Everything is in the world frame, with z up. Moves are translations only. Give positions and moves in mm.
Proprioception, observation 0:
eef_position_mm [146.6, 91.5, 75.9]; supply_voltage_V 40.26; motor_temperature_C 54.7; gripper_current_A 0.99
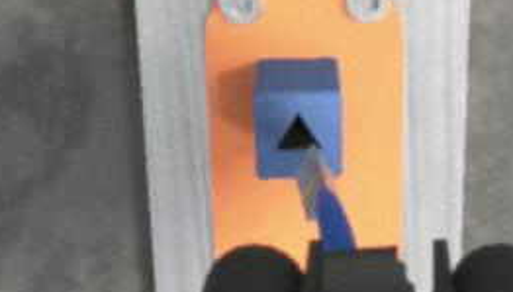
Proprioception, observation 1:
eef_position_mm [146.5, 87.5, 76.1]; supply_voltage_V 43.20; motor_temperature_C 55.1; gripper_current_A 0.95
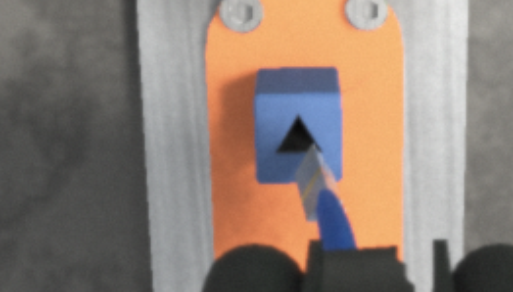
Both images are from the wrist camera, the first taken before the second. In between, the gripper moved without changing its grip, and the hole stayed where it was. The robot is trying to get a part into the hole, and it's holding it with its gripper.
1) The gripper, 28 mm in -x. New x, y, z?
[118.5, 87.5, 76.1]
